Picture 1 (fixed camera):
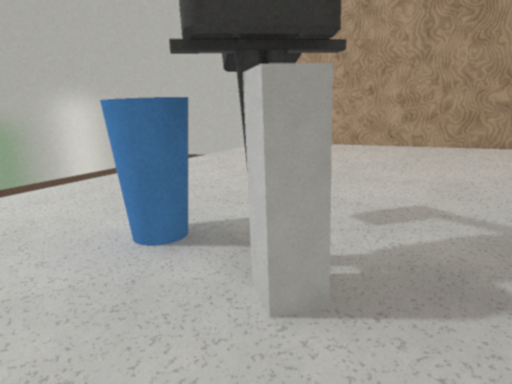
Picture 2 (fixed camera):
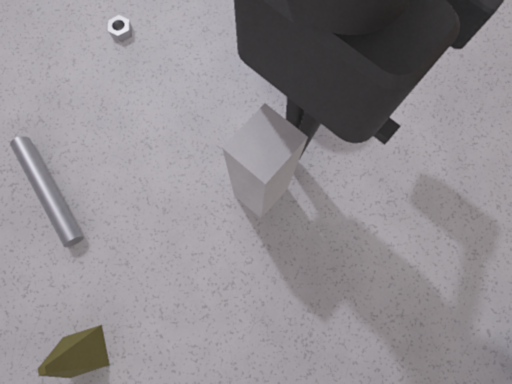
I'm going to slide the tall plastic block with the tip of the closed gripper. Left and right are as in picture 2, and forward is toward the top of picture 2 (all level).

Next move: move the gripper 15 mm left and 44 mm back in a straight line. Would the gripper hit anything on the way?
Yes.
